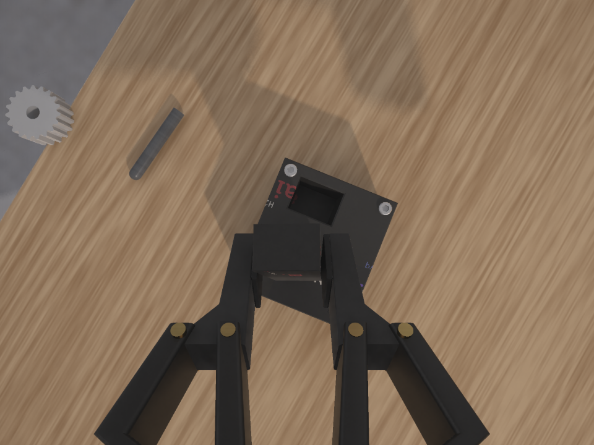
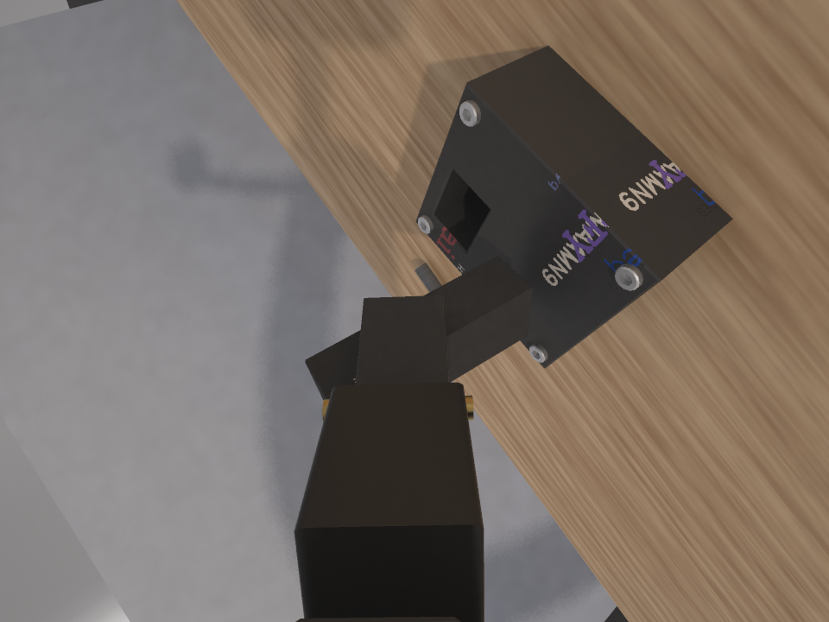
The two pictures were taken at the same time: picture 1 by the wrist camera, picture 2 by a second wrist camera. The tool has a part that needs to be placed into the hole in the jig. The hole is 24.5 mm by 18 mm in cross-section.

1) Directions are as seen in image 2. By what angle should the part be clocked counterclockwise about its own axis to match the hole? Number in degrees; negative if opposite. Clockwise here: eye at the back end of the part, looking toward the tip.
-22
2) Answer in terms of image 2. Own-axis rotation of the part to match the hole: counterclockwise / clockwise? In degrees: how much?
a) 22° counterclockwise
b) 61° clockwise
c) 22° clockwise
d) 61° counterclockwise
c
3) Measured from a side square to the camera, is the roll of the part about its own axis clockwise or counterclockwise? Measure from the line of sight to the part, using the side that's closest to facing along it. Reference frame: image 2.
counterclockwise
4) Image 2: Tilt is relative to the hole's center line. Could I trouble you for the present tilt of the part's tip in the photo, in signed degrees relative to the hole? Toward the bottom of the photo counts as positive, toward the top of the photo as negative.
+5°
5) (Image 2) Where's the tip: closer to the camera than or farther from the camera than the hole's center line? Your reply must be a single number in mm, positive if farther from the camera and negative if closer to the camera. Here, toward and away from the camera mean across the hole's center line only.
-12.4
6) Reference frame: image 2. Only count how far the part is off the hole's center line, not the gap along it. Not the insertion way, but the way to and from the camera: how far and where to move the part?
12.4 mm farther from the camera
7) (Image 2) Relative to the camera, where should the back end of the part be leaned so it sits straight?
Toward the camera
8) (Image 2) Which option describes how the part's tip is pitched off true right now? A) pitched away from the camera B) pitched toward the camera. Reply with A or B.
B
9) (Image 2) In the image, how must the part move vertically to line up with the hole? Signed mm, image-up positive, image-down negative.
+31.6 mm
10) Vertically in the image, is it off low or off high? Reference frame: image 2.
Low
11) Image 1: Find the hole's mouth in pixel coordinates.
(315,200)
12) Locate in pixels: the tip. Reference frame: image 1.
(298,264)
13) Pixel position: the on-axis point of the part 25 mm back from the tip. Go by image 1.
(295,259)
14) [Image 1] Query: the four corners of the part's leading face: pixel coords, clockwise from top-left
(276,248), (321,248), (321,280), (276,280)
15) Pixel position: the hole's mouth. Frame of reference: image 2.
(458,212)
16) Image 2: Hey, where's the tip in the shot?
(513,296)
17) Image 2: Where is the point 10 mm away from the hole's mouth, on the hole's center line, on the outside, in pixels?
(436,226)
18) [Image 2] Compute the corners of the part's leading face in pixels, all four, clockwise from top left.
(498,255), (533,286), (528,335), (496,304)
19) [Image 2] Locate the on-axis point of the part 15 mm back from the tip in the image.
(473,319)
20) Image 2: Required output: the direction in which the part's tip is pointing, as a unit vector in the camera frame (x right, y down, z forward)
[0.85, -0.46, 0.25]
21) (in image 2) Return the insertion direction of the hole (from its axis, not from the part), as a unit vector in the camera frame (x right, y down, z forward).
[0.76, -0.51, 0.41]
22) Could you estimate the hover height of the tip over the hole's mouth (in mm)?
8.5
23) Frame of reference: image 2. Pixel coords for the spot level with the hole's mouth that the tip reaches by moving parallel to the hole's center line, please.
(532,282)
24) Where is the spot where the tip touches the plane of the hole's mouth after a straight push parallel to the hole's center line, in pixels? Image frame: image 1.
(298,263)
